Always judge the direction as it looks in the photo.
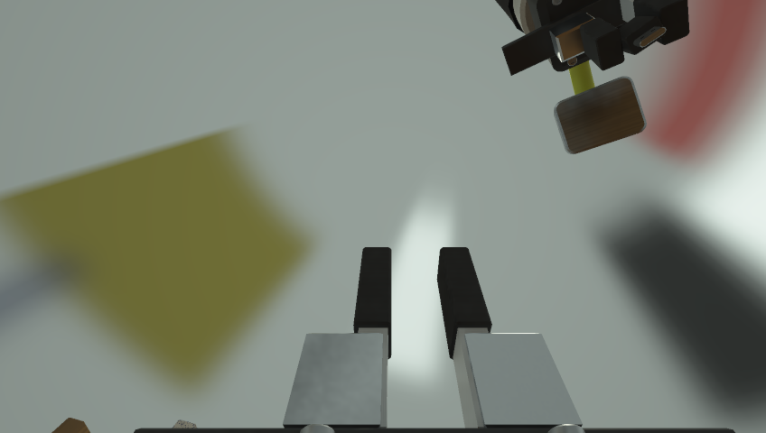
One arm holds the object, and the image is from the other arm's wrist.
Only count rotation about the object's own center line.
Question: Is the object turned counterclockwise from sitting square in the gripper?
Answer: yes

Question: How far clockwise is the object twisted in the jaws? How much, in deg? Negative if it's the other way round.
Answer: -15
